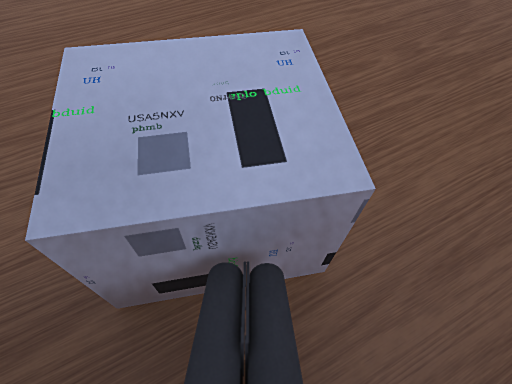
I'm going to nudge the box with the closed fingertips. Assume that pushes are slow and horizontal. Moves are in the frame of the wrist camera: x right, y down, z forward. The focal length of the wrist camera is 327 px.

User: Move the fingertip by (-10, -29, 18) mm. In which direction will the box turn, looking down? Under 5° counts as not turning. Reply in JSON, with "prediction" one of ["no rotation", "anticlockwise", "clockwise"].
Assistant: {"prediction": "no rotation"}

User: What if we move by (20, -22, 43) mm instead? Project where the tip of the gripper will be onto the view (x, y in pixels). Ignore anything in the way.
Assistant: (287, 218)

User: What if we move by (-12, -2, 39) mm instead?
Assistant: (224, 258)
